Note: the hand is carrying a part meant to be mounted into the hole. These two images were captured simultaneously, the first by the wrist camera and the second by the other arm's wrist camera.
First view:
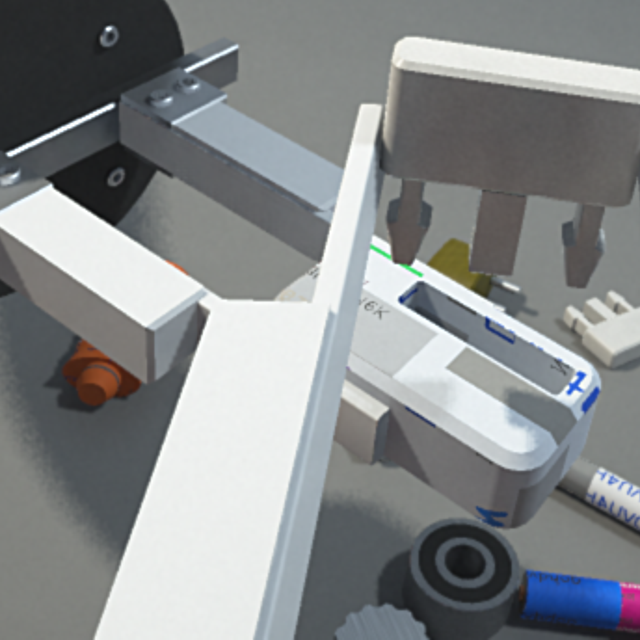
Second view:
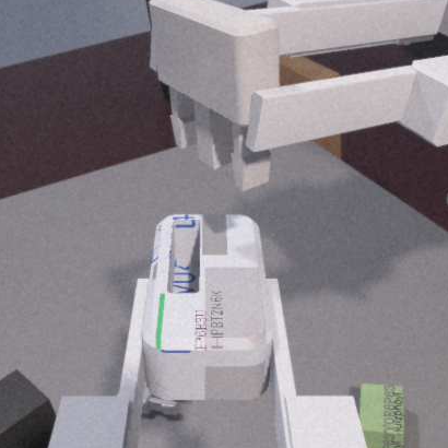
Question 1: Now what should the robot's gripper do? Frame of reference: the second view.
Swing the part's rear end 5° to the right and 2° further from the camera, pivoting on its leading end. Turn it 31° clockwise, as seen from its rear end. Shift the part 8.8 mm to the left and 2.5 mm nearer to the camera. Then slide it straight in.

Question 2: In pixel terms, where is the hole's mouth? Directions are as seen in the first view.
(485, 335)

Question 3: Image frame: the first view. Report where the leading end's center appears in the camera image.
(490, 262)

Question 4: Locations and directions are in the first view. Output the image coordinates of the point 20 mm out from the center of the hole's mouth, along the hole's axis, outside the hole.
(501, 251)

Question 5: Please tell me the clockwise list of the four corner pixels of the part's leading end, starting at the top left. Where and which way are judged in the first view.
(395, 236), (584, 261), (587, 289), (390, 263)

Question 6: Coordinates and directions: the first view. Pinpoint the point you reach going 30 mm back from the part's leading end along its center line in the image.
(520, 100)

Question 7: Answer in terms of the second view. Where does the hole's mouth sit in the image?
(185, 253)

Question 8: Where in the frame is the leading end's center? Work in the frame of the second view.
(219, 161)

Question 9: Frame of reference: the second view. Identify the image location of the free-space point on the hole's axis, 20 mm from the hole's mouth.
(183, 184)

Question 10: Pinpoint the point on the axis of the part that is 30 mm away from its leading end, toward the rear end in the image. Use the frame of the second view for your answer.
(210, 35)

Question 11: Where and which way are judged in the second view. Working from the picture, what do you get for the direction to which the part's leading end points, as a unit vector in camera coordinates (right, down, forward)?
[0.08, 0.80, 0.59]

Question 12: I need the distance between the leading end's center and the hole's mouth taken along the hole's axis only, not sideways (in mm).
25.0 mm

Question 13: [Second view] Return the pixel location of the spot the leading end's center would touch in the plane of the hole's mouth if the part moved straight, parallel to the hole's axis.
(218, 247)

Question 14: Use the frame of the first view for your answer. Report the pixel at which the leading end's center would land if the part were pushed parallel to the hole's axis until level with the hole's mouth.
(469, 370)

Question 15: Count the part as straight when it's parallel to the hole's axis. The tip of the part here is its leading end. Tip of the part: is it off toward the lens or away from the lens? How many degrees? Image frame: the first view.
Toward the lens, 5°

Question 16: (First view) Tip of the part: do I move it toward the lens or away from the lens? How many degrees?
Away from the lens, 5°
